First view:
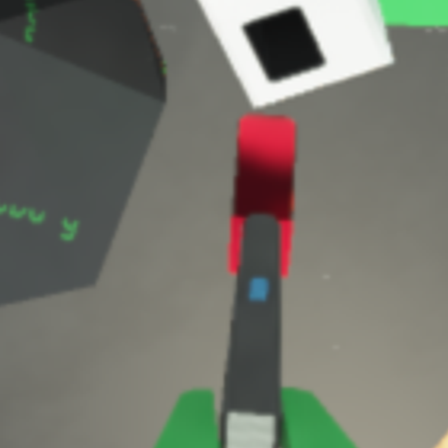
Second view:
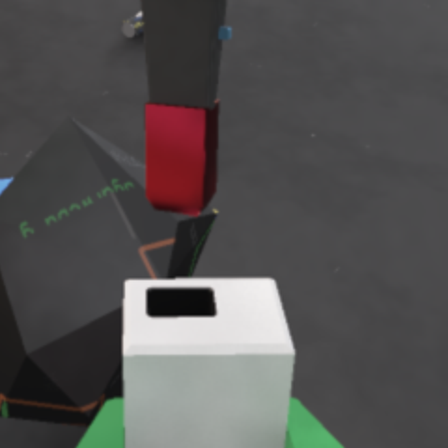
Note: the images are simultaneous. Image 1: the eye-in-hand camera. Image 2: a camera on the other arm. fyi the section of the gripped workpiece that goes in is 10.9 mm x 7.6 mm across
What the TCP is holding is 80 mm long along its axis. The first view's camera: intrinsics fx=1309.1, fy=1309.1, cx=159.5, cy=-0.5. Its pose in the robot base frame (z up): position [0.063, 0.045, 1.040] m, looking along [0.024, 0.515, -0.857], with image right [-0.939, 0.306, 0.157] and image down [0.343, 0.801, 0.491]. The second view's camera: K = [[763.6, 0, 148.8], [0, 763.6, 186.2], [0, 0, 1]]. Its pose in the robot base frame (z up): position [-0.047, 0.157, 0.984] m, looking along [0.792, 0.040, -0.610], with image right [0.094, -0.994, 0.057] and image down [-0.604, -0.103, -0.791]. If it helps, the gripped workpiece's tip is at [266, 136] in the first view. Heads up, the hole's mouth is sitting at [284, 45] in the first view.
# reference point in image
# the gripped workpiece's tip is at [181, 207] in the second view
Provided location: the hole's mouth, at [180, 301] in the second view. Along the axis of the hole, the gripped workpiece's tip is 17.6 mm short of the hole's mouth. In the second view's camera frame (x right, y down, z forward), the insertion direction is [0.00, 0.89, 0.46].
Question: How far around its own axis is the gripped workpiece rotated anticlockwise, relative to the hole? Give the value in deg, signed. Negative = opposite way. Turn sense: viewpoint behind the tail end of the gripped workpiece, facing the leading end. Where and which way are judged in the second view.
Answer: -23.6

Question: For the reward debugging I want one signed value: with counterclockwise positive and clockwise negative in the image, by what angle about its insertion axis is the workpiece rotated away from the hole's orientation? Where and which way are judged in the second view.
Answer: -23.6°
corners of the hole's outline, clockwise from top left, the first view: [240, 25], [299, 5], [326, 65], [270, 83]
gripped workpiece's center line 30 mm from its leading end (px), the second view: [183, 40]
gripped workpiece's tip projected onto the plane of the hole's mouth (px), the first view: [256, 54]
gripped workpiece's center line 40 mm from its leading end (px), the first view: [251, 388]
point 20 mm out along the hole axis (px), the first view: [297, 138]
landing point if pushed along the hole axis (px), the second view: [179, 288]
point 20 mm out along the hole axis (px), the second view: [182, 207]
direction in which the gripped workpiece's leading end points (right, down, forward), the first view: [0.10, -0.64, 0.76]

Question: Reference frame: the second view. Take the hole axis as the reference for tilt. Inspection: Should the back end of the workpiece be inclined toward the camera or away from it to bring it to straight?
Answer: The back end should be inclined 7.4° toward the camera.

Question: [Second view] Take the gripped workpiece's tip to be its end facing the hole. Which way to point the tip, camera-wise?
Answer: Away from the camera.

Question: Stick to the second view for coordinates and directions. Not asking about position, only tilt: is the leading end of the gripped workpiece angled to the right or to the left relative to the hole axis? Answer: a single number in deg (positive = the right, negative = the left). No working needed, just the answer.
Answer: 0.6

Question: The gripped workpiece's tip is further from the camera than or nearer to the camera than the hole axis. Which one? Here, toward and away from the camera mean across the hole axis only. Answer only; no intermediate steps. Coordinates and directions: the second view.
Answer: further
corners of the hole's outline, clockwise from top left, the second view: [147, 288], [211, 287], [215, 316], [148, 316]

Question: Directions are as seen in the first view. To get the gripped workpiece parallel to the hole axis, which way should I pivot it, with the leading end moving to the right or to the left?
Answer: left

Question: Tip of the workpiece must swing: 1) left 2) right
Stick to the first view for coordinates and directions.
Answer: 1
